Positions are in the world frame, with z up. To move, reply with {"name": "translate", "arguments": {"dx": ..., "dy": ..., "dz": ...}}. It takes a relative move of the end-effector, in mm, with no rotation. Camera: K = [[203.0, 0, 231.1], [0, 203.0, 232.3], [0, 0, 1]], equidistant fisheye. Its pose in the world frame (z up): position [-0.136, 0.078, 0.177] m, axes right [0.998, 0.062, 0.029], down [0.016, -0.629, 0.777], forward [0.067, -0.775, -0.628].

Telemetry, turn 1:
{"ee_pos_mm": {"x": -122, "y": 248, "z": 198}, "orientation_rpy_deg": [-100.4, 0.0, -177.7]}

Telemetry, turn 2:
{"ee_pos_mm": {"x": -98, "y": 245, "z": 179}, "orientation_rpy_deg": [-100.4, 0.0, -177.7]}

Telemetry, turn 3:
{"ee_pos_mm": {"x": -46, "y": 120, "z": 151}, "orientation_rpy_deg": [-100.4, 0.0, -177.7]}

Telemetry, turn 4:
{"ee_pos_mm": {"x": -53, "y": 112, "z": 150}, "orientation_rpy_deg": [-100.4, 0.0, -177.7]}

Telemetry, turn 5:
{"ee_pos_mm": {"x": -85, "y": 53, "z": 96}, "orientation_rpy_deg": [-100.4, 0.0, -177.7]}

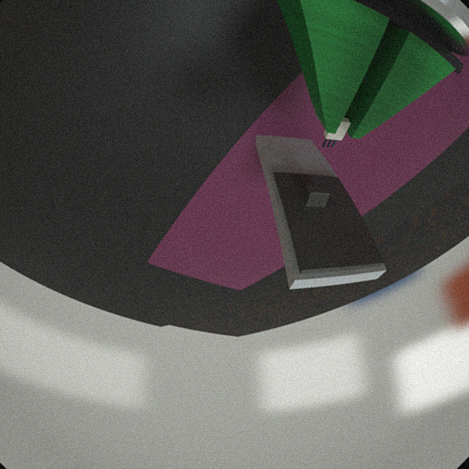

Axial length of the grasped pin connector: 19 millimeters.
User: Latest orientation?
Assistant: [-100.4, 0.0, -177.7]

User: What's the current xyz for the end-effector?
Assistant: {"x": -85, "y": 53, "z": 96}
